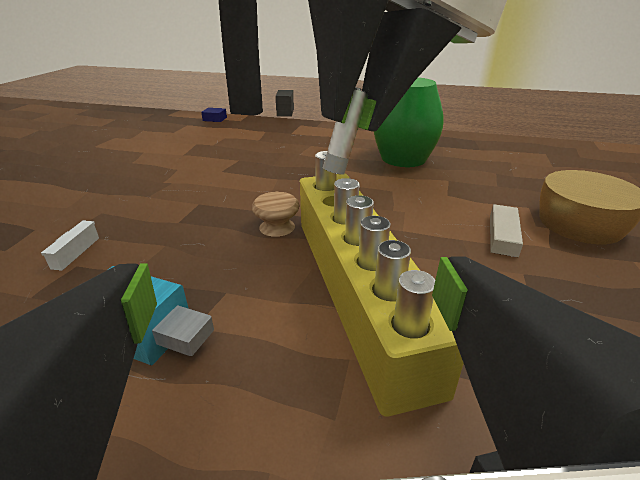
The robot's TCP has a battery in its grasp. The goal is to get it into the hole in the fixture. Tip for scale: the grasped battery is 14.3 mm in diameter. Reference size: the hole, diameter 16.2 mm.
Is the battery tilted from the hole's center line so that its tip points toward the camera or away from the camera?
Toward
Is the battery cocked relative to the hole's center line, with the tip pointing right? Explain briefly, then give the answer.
Tip at [333, 171]
50 mm back along its center line: [357, 90]
If it were straight, that would be at [334, 88]
The difference has a component of 23.2 px right
At about 1.73 px/mm, that's 23.2 / 1.73 = 13.4 mm
Its top leans asin(13.4 / 50) = 16° that way, so its tip points left
Answer: No
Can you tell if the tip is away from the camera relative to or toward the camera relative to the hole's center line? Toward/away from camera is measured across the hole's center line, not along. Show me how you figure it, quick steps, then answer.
Tip at [333, 171], hole at [335, 199]
Gap along the axis ≈ 18.0 mm
Pushed straight in, it lands at [333, 197]
Its miss has a component of 2.6 px away from the camera
Scale that way ≈ 0.71 px/mm
Offset = 2.6 / 0.71 = 3.7 mm
Answer: Away
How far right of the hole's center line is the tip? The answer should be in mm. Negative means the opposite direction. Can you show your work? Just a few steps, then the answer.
Tip at [333, 171], hole at [335, 199]
Gap along the axis ≈ 18.0 mm
Pushed straight in, it lands at [333, 197]
Its miss has a component of 2.2 px left
Scale that way ≈ 1.53 px/mm
Offset = 2.2 / 1.53 = 1.4 mm
Answer: -1.4
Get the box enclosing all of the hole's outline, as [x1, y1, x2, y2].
[322, 194, 347, 205]
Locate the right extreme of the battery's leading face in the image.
[344, 174]
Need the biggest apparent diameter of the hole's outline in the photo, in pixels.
25 px
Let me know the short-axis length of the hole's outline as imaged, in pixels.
12 px
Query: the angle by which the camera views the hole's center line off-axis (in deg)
62°
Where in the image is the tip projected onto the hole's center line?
[335, 173]
